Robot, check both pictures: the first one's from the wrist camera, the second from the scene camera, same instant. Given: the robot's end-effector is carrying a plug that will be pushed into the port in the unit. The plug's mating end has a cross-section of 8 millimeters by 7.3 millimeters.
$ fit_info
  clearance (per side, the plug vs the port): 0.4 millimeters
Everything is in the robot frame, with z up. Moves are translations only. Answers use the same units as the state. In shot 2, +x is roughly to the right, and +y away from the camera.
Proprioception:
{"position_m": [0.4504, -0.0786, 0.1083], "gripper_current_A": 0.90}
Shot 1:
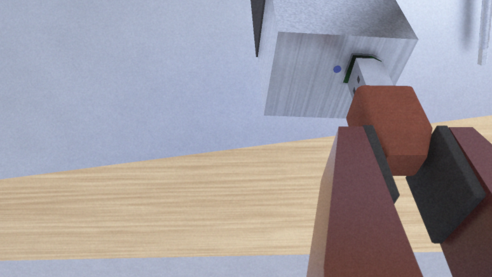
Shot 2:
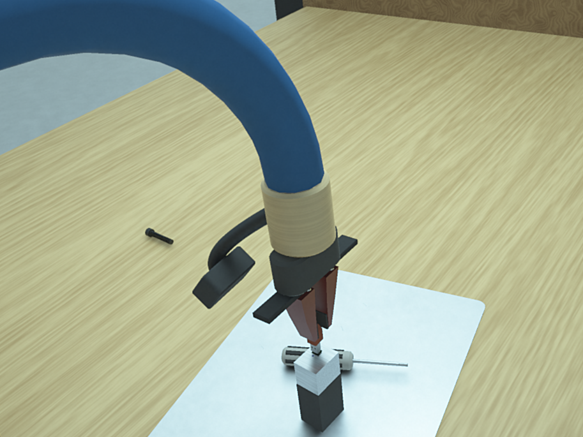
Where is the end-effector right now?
[0.4504, -0.0786, 0.1083]

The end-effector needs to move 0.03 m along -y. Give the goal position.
[0.4504, -0.1086, 0.1083]

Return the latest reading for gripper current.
0.90 A
